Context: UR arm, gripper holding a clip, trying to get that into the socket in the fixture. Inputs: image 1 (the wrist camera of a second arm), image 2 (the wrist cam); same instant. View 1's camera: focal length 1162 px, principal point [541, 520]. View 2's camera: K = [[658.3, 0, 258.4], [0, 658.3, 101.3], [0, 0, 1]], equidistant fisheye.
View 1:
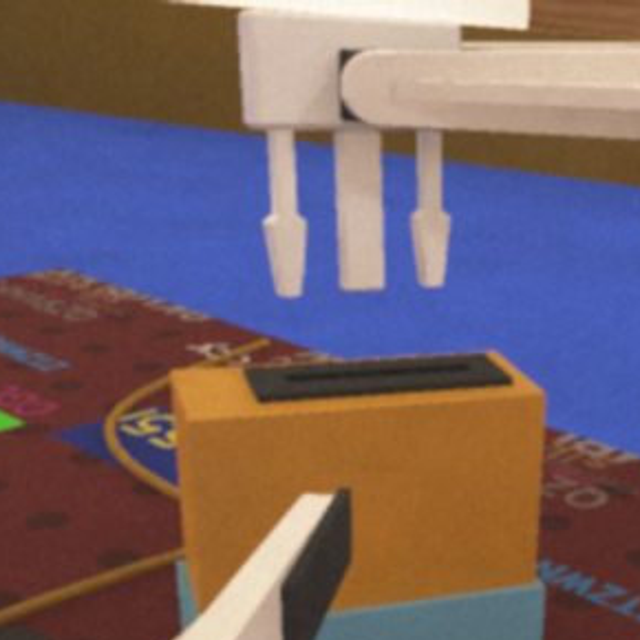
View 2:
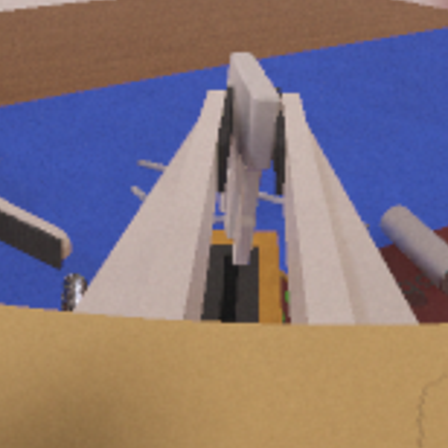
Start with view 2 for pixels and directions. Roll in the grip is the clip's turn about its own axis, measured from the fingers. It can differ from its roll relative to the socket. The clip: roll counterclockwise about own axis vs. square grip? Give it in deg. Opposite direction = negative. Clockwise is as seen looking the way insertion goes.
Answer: 10

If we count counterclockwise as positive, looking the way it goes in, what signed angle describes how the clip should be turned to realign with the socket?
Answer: -10°

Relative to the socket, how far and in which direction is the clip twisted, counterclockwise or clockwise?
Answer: It's twisted 10° counterclockwise.

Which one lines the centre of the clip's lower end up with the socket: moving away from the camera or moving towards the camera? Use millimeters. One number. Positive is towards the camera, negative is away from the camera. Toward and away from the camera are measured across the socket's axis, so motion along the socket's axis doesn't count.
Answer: 3.1

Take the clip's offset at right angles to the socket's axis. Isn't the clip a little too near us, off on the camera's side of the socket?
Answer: No

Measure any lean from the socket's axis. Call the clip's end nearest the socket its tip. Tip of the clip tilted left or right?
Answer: Left

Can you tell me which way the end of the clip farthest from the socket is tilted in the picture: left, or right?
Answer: Right
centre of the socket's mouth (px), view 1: [379, 372]
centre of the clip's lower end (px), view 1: [362, 289]
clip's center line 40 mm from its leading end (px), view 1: [355, 63]
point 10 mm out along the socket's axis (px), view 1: [379, 322]
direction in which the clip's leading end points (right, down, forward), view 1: [-0.02, 0.94, 0.34]
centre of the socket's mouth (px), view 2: [229, 287]
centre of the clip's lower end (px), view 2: [232, 233]
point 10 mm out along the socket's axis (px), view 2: [230, 258]
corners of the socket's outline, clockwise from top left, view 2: [224, 254], [239, 255], [235, 326], [218, 325]
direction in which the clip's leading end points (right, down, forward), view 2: [-0.13, 0.94, 0.30]
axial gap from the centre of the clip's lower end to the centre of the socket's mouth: 16.5 mm
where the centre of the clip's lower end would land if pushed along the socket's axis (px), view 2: [231, 281]
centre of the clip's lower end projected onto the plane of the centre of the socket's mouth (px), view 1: [363, 373]
